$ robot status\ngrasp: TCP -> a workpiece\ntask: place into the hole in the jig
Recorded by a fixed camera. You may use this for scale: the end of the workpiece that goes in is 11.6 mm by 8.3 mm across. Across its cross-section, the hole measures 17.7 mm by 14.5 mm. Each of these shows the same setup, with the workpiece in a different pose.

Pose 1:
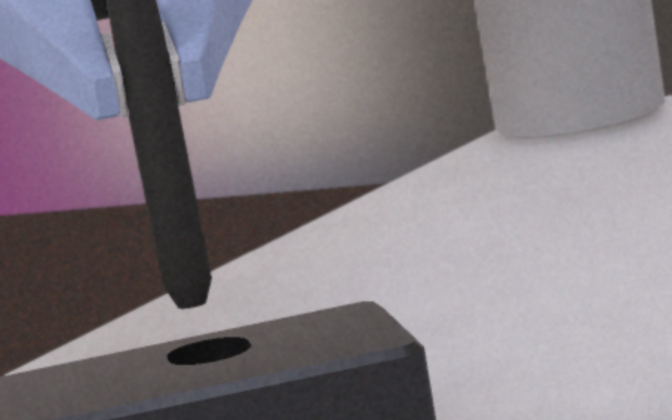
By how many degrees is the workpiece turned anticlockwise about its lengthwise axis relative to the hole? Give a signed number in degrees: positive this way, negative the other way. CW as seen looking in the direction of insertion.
0
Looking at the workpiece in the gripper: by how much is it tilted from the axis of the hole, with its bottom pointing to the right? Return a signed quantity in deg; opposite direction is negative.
0
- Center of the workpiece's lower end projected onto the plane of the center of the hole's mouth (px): x=201, y=352
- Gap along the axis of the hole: 8.6 mm

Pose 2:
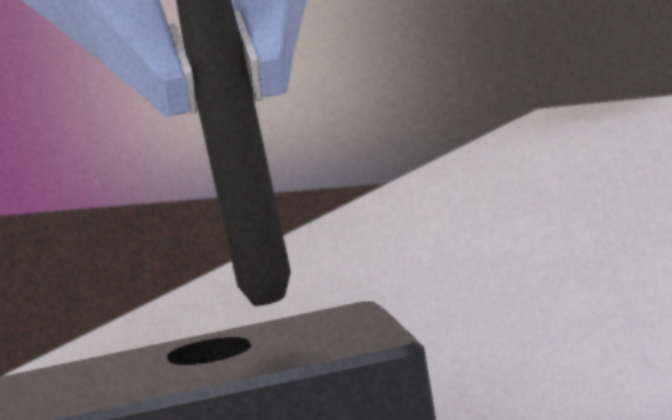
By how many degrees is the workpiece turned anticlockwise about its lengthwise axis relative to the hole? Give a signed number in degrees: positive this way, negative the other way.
-29
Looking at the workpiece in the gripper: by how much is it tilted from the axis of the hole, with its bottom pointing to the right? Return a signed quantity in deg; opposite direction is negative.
2
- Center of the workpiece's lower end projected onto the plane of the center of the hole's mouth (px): x=275, y=335
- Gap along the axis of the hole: 6.2 mm

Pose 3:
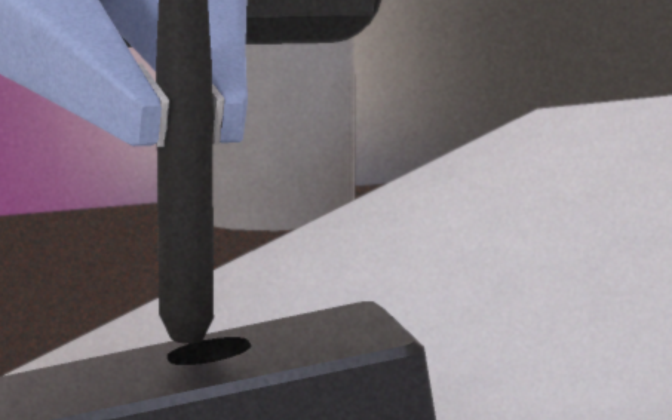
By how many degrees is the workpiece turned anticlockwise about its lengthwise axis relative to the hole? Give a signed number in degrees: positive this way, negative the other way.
13
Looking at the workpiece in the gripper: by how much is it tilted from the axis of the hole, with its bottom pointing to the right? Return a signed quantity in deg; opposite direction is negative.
-10
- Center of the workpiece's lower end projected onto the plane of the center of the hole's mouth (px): x=189, y=351
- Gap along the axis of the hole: 2.2 mm

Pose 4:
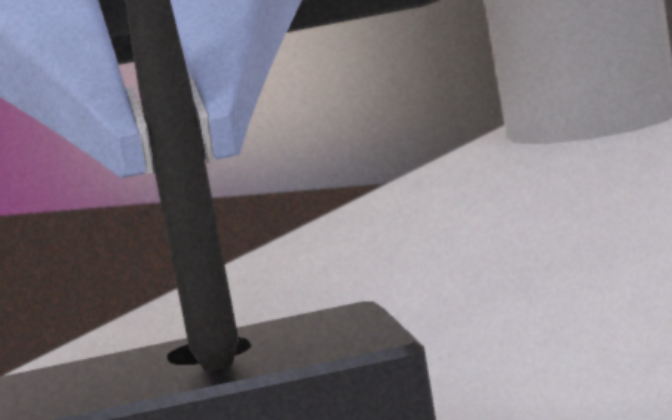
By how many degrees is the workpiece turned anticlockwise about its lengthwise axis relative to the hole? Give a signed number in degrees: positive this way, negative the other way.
-3
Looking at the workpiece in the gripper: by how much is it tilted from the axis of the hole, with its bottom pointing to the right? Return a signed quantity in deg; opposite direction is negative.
0
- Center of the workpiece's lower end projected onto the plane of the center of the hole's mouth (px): x=218, y=365
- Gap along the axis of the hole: 0.2 mm

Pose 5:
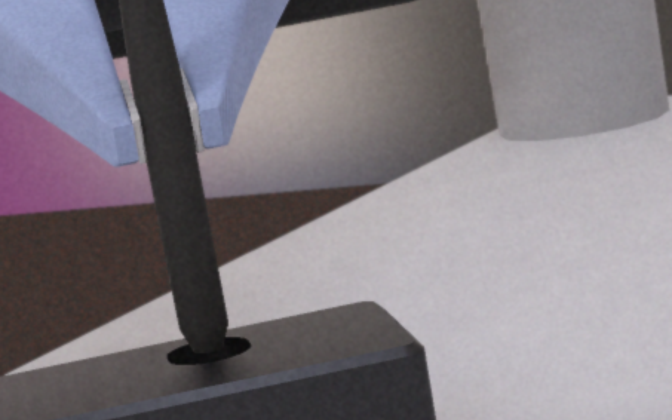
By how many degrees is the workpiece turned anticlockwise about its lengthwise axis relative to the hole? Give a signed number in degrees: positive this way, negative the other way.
0
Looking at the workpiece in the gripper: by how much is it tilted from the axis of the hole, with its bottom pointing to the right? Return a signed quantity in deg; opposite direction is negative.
0
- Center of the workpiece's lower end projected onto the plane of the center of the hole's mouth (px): x=208, y=350
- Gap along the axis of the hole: 0.5 mm

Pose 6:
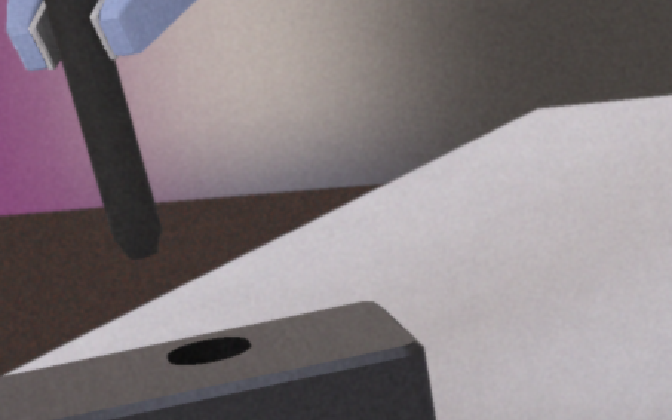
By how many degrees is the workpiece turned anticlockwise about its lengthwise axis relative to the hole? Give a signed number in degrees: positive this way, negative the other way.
0
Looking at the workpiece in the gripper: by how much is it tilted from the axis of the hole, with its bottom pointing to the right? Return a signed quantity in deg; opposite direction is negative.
4
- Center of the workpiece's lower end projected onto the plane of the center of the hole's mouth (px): x=164, y=360
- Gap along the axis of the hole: 19.1 mm

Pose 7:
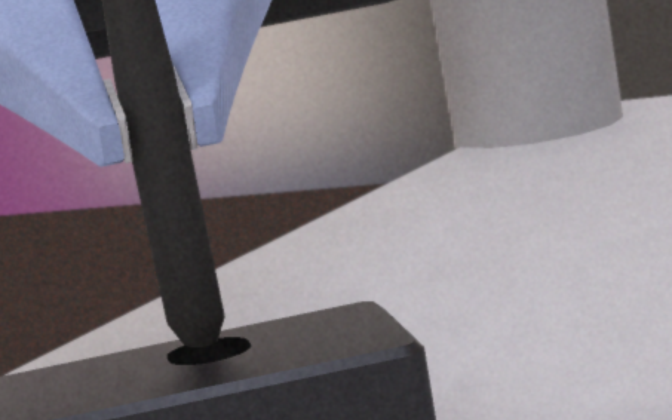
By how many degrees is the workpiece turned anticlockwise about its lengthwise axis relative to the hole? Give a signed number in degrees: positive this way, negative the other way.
28
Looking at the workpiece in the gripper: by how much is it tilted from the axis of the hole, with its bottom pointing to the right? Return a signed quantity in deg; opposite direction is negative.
1
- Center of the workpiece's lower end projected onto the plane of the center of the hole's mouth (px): x=202, y=350
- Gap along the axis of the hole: 1.5 mm

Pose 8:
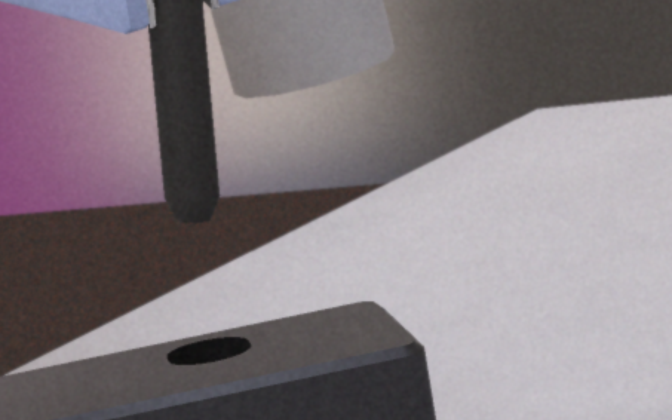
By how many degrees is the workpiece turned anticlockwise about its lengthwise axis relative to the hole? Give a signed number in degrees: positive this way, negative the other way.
13
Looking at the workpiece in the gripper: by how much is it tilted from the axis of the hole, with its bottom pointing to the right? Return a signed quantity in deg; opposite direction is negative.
-6
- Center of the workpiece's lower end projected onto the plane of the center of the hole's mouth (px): x=218, y=348
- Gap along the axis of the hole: 22.6 mm
